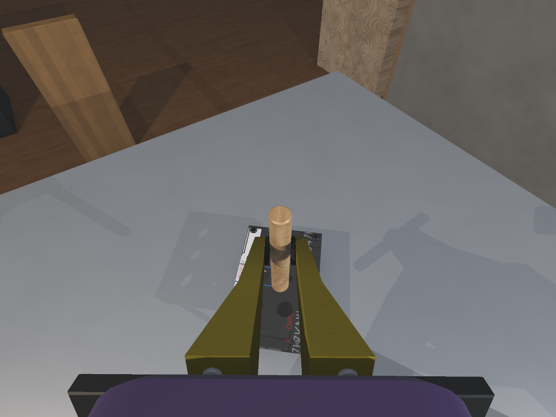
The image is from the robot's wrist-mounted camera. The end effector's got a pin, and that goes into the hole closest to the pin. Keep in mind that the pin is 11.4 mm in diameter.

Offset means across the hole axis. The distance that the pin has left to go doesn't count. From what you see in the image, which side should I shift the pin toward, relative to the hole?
The right
